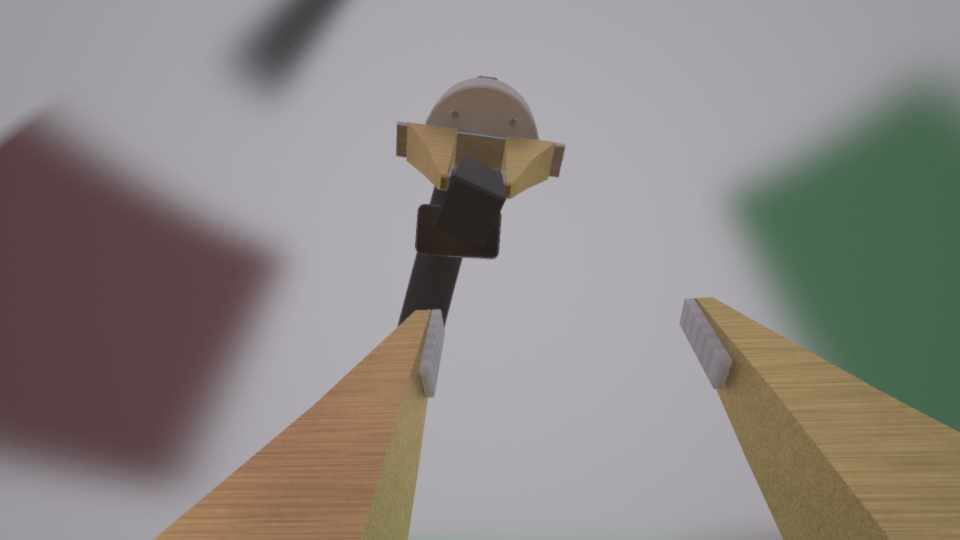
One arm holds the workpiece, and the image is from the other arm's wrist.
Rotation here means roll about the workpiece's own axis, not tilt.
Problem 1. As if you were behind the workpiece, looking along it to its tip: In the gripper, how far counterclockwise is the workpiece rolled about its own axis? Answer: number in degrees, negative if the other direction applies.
18
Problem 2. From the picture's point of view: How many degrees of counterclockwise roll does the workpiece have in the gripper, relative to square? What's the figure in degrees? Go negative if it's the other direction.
-18
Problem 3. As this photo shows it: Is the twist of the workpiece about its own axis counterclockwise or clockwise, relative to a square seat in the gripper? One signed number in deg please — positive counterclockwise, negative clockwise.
-18
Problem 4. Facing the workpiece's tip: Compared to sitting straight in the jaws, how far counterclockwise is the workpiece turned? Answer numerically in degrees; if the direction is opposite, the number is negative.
-18
